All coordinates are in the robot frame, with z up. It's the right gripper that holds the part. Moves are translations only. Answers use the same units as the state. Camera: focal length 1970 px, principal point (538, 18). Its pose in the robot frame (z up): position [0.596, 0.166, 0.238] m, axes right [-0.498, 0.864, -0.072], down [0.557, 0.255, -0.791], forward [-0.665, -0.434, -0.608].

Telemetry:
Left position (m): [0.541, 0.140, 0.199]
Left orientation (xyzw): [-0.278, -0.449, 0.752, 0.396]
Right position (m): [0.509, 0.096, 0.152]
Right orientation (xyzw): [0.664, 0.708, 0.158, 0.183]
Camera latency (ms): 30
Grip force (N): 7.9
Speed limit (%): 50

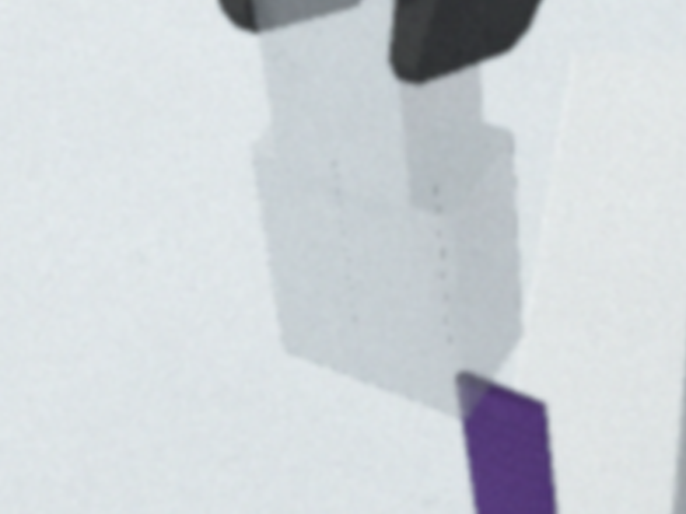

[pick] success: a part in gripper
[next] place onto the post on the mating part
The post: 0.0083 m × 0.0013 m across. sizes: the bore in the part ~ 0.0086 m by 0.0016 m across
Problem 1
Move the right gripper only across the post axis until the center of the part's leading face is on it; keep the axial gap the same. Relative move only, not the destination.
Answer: [0.000, 0.009, 0.000]
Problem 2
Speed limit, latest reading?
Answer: 50%
